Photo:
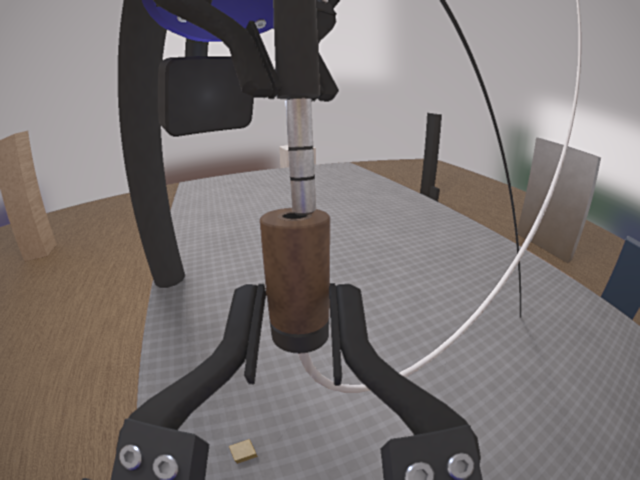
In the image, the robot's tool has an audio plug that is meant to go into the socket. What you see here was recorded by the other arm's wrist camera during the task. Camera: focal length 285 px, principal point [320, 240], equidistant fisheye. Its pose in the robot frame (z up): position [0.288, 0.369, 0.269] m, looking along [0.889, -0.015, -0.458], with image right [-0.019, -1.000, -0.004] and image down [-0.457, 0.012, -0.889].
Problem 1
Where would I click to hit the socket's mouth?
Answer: [294, 215]
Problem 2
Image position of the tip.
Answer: [304, 213]
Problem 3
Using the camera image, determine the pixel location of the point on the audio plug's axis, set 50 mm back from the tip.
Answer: [295, 23]
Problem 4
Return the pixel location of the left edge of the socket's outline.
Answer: [282, 216]
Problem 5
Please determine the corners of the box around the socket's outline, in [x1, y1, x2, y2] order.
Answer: [282, 212, 307, 219]
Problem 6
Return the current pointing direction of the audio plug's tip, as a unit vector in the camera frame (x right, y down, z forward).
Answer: [0.04, 0.93, 0.36]
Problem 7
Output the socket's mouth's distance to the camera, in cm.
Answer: 7.3 cm
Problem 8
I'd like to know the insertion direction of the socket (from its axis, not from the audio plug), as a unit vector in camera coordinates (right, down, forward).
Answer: [0.00, 0.93, 0.36]
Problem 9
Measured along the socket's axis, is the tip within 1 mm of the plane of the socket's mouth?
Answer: Yes
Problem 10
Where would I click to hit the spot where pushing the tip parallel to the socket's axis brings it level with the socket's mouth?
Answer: [304, 213]
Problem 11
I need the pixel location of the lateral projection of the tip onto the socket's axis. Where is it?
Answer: [294, 214]
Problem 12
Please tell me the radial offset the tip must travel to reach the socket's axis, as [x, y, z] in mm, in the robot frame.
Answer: [-1.7, 2.4, 0.2]
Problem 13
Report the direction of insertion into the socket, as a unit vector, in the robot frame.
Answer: [-0.11, 0.00, -0.99]
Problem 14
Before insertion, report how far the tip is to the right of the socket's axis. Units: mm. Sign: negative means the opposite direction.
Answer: 2.5
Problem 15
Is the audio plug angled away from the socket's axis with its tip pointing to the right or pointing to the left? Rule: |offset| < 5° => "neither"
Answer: neither
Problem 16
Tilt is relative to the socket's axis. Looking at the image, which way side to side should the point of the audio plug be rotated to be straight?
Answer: Left
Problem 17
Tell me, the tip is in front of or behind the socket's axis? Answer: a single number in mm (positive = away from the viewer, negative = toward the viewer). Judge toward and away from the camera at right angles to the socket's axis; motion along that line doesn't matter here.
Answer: 1.5
